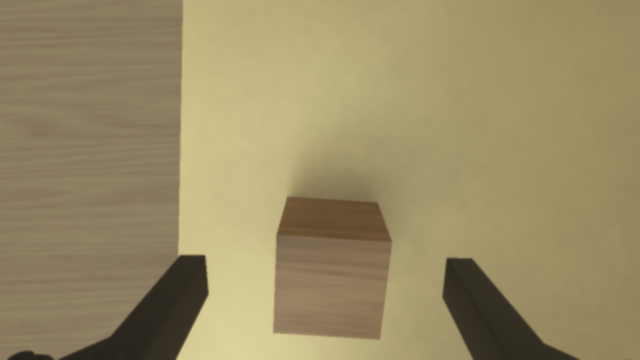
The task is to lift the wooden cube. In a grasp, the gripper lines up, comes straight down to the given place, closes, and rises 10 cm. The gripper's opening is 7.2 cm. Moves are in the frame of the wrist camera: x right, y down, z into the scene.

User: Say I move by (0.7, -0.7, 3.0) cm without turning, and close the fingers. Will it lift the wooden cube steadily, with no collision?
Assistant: Yes.

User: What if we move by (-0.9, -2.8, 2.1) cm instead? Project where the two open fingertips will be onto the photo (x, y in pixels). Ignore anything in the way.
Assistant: (199, 184) and (401, 186)

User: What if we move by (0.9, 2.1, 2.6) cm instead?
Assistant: (250, 316) and (445, 319)

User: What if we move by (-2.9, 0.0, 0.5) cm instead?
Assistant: (121, 271) and (348, 274)

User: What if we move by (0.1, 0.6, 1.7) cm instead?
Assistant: (225, 281) and (432, 284)

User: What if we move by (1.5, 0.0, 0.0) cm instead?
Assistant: (257, 275) and (494, 278)

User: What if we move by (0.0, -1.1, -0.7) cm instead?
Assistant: (201, 241) and (451, 244)
